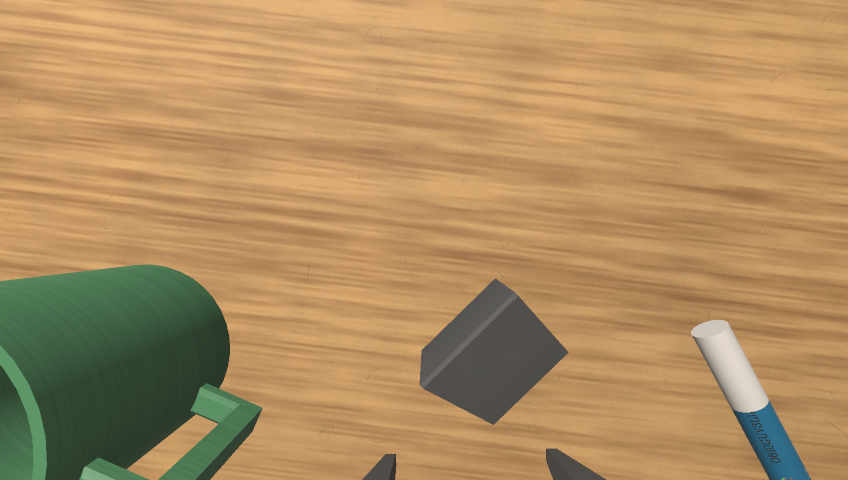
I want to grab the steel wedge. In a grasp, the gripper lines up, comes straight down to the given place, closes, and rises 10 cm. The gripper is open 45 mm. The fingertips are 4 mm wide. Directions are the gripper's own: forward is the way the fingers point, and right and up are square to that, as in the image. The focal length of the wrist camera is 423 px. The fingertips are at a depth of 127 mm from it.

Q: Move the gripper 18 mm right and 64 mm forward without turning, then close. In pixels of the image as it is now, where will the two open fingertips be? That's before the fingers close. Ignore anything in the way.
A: [446, 380] and [546, 377]

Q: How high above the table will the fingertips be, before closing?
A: 20 mm

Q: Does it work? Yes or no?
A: No

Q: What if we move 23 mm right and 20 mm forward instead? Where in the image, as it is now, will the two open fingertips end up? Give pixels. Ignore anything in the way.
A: [467, 426] and [597, 422]

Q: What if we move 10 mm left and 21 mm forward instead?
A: [371, 428] and [499, 424]
